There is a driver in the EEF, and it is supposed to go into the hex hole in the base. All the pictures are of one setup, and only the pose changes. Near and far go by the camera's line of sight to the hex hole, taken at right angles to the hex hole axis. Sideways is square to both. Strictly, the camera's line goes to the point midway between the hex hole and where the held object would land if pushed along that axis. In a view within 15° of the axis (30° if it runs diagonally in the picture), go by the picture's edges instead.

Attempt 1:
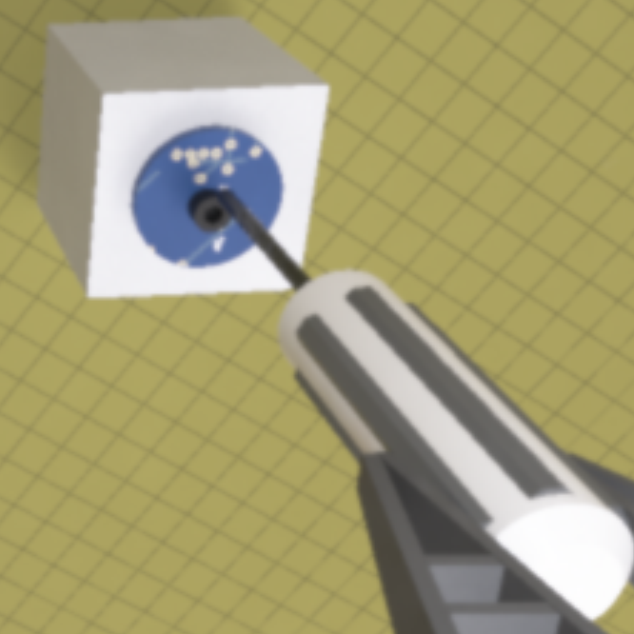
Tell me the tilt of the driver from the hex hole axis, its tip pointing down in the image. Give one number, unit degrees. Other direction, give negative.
0
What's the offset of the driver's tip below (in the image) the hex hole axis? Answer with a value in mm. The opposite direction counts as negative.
-5
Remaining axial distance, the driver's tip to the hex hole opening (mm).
3 mm

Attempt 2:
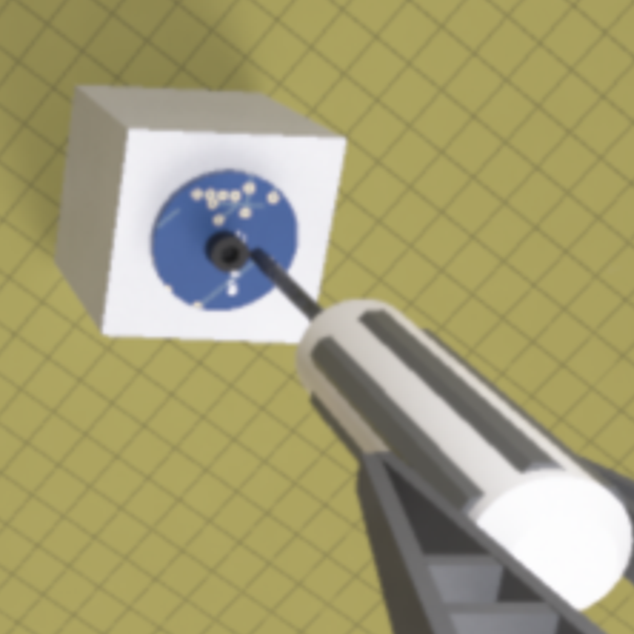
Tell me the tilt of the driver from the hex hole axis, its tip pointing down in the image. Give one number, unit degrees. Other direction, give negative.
0
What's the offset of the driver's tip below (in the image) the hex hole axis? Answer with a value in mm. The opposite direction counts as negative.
-2
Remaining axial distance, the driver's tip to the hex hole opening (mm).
6 mm

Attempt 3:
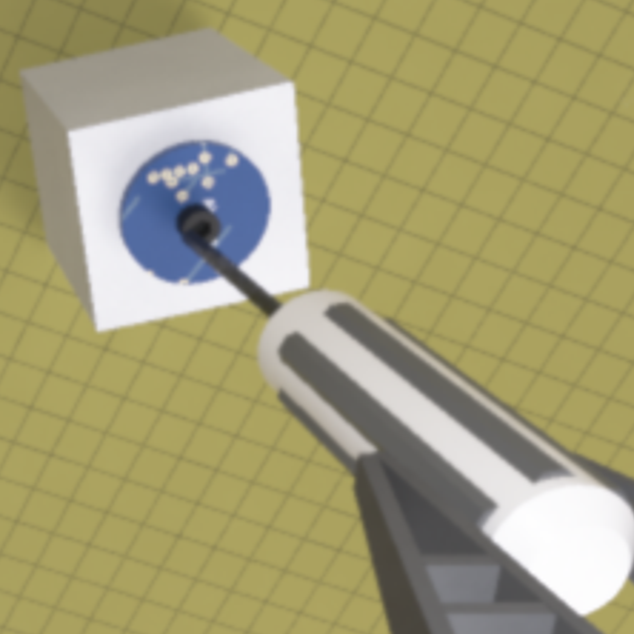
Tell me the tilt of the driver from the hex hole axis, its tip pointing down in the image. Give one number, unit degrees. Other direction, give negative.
2
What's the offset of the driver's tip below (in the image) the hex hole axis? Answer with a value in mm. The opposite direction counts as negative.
1
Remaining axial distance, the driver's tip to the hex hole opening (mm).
2 mm

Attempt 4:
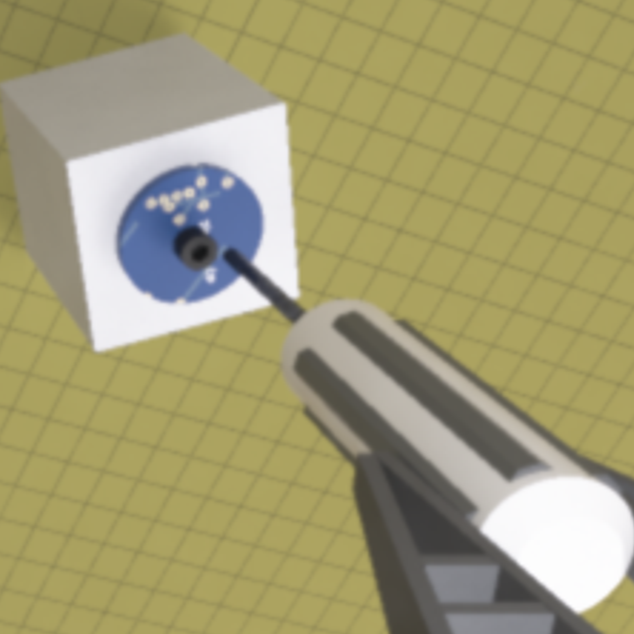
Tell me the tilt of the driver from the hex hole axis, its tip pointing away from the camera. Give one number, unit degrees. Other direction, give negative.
10
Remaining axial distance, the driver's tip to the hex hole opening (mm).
2 mm

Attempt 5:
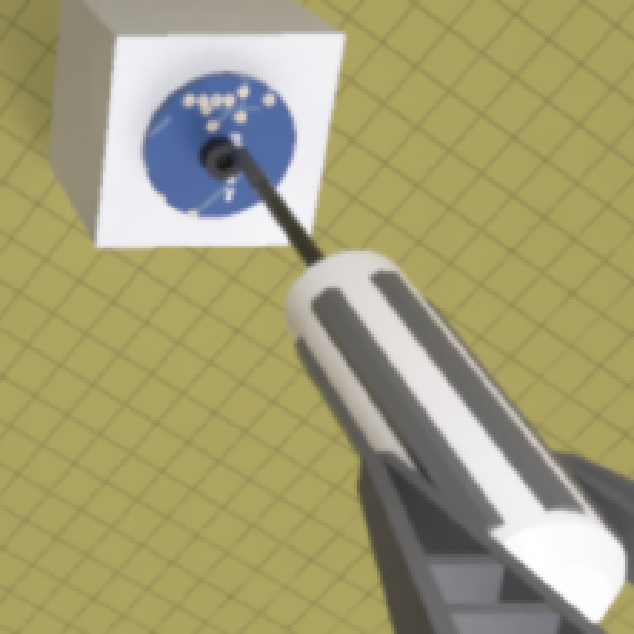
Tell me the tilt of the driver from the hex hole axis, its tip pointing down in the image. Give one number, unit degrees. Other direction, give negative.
-6
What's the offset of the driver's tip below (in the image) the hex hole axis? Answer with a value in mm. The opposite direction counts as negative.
-4
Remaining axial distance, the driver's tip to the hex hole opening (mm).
6 mm
